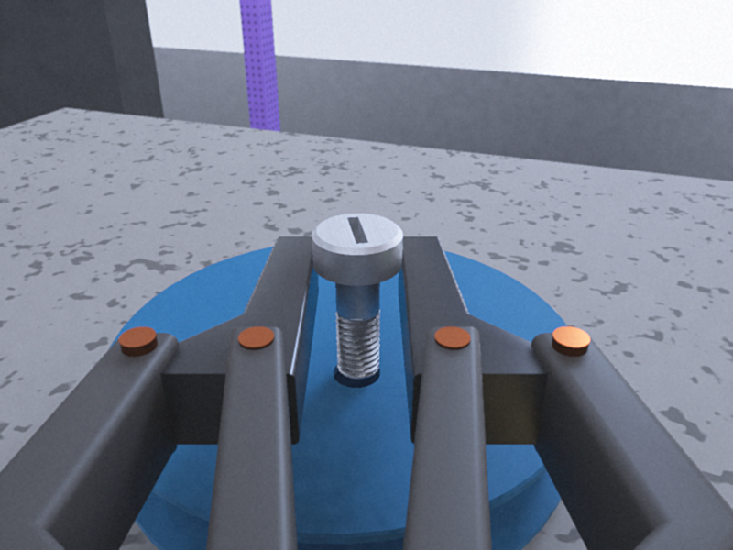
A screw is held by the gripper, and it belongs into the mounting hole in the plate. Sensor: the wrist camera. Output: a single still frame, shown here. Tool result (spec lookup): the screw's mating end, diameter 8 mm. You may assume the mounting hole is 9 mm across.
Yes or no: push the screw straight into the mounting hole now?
Yes. It's lined up and straight, so push it straight in.
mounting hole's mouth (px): (356, 372)
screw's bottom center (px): (358, 366)
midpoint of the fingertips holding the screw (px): (358, 265)
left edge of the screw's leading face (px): (338, 367)
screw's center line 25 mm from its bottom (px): (357, 247)
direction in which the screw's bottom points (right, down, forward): [0.00, 0.87, 0.48]
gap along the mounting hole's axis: 0.11 cm
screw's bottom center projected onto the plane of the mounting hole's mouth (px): (358, 371)
